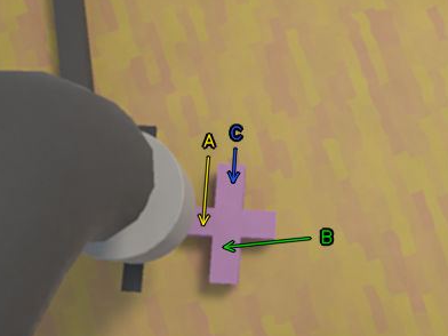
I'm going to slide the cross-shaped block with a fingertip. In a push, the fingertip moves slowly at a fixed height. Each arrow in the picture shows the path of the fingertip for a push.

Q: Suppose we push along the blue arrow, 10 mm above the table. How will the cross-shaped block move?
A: It slides along with almost no turn.
